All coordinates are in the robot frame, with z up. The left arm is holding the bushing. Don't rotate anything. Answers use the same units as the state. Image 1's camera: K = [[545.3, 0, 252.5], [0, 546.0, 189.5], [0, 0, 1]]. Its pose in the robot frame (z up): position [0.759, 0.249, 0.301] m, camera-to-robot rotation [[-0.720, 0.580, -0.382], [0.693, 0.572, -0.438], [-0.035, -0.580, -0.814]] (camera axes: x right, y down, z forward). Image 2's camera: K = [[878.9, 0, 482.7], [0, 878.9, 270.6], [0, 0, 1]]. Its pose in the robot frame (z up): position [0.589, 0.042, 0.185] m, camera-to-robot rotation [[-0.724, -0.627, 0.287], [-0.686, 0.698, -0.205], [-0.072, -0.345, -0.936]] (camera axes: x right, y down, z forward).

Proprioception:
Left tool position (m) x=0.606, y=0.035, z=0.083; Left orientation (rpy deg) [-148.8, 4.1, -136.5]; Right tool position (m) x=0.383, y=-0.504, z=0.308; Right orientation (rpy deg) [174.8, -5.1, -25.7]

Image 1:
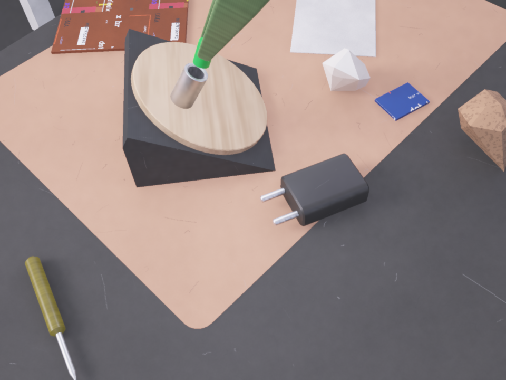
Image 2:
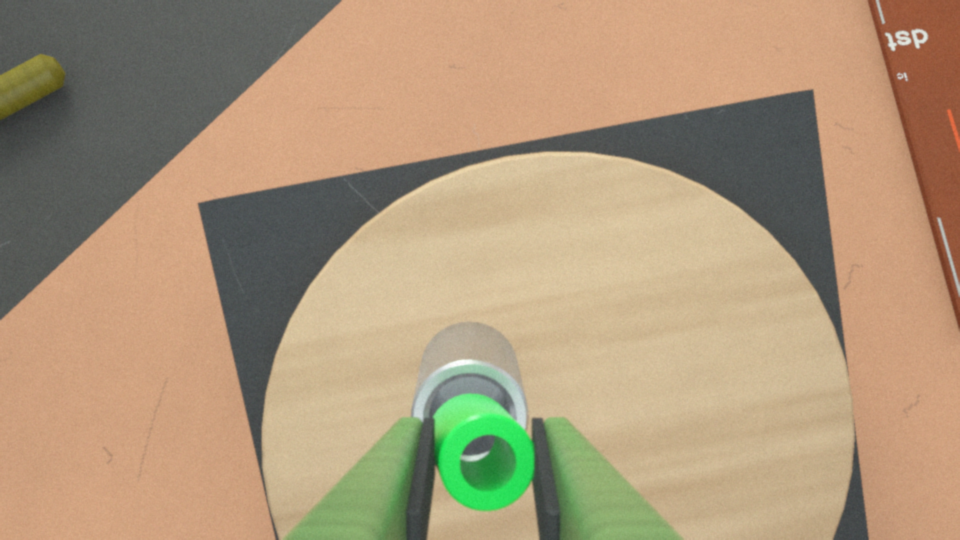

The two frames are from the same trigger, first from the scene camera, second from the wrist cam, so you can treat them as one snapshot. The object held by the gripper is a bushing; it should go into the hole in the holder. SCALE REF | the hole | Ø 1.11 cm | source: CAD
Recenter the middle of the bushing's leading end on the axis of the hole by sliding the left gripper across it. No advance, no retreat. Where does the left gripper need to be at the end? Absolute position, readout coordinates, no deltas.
x=0.606, y=0.035, z=0.083

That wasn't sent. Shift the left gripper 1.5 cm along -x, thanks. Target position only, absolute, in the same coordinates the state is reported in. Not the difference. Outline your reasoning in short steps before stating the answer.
Now at x=0.606, y=0.035, z=0.083
Move by x=-0.015, y=0.000, z=0.000
x: 0.606 - 0.015 = 0.591
y: 0.035 + 0.000 = 0.035
z: 0.083 + 0.000 = 0.083
Answer: x=0.591, y=0.035, z=0.083
